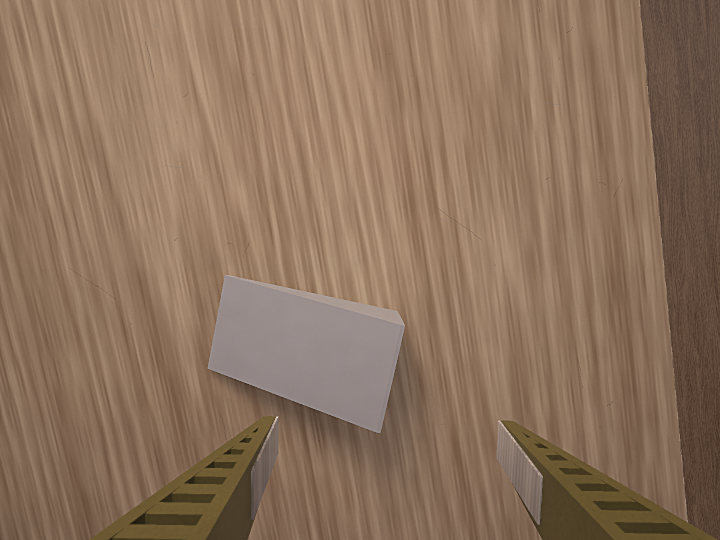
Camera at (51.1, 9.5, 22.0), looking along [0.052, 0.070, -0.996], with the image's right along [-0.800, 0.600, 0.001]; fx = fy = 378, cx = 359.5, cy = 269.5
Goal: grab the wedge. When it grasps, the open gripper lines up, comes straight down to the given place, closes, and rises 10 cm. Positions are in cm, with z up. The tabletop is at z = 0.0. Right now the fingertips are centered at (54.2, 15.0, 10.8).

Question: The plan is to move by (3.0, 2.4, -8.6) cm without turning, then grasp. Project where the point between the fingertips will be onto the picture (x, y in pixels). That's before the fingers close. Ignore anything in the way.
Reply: (357, 418)

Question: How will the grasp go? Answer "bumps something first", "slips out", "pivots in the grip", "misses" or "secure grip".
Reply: slips out

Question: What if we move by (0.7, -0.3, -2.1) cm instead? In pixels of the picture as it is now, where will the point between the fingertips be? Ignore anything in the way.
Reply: (364, 412)

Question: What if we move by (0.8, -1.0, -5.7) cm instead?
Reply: (351, 365)

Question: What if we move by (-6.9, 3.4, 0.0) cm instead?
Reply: (632, 393)

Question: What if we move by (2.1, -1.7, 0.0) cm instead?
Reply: (299, 435)
